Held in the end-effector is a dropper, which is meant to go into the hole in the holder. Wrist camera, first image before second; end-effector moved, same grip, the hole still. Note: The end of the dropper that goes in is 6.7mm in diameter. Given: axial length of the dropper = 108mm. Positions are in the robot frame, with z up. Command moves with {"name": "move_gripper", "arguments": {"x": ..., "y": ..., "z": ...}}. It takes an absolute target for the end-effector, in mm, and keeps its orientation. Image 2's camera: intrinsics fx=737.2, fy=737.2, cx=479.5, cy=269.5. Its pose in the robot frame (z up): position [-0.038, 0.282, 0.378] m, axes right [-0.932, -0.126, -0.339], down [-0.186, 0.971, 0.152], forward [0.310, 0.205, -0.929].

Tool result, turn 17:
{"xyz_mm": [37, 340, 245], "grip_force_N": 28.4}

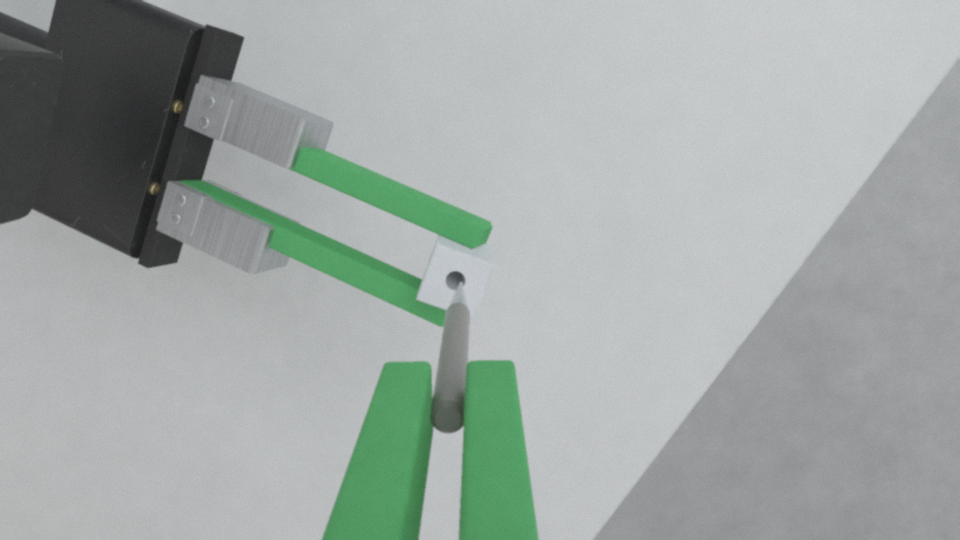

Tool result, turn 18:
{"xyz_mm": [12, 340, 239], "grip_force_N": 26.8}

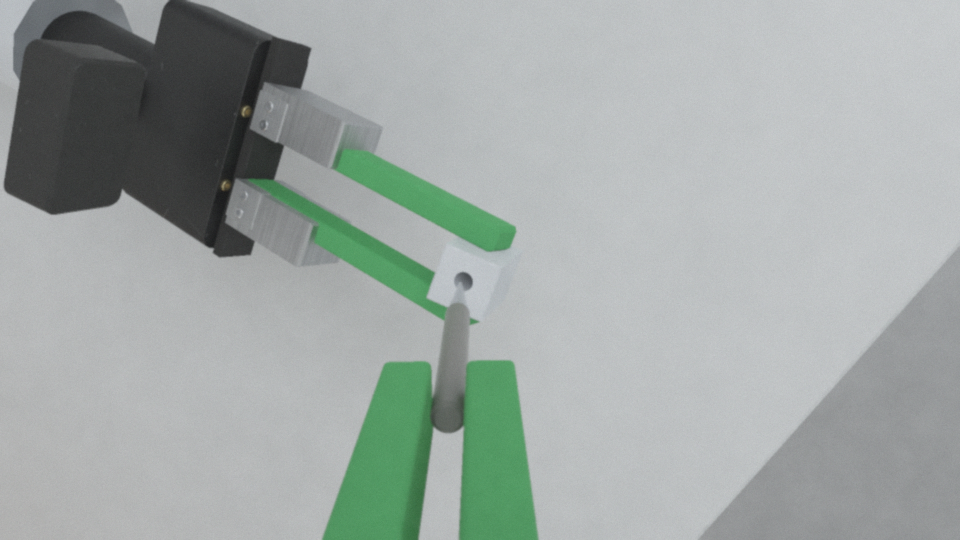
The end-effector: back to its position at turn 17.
{"name": "move_gripper", "arguments": {"x": 37, "y": 340, "z": 245}}
